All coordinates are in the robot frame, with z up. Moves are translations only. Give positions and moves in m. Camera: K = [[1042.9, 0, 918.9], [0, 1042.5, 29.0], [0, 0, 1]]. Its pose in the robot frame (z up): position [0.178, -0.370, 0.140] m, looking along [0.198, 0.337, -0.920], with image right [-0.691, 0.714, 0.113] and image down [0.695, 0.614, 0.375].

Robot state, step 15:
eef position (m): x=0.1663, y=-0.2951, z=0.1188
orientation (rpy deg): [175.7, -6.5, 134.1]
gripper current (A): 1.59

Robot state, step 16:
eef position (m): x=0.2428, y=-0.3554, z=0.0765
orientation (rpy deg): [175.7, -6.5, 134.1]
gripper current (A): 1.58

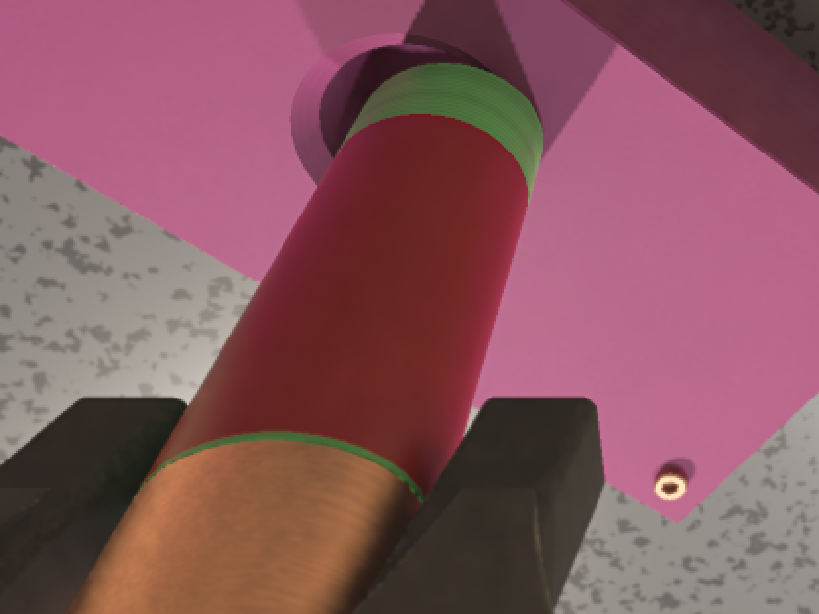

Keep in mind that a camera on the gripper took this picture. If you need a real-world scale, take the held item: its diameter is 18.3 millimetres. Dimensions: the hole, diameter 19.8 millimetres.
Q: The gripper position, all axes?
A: x=0.2428, y=-0.3554, z=0.0765
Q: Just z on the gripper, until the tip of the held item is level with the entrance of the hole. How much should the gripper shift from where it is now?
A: x=0.0000, y=0.0000, z=-0.0010
